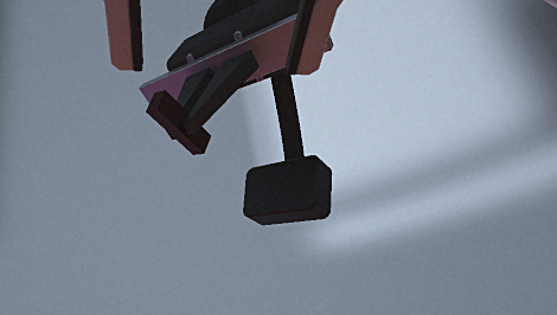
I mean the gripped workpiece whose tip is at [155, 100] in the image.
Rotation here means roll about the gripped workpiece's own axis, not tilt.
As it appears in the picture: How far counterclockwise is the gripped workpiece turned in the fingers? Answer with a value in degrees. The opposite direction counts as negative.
-8.6
